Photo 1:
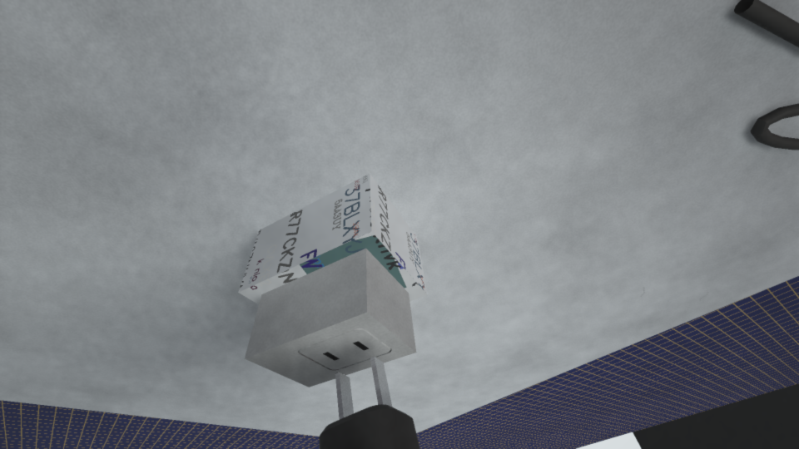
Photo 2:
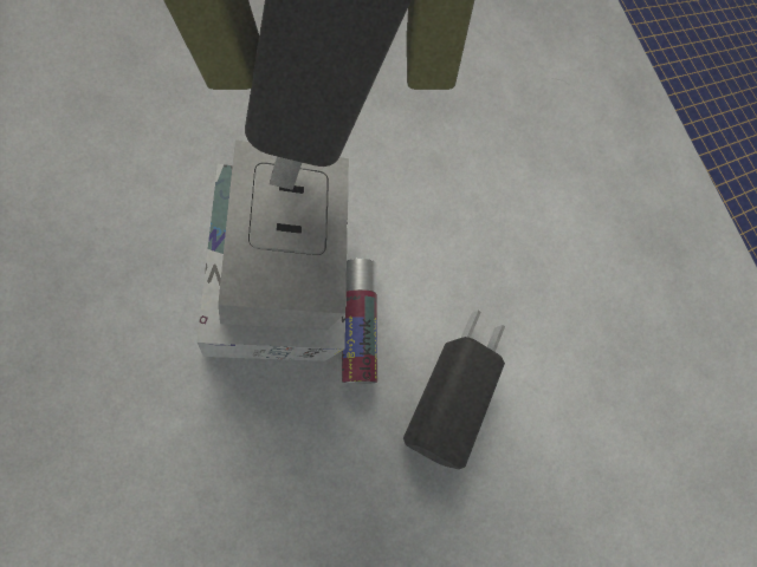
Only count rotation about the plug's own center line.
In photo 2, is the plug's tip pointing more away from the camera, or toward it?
Away

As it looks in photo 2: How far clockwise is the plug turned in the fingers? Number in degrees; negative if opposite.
1
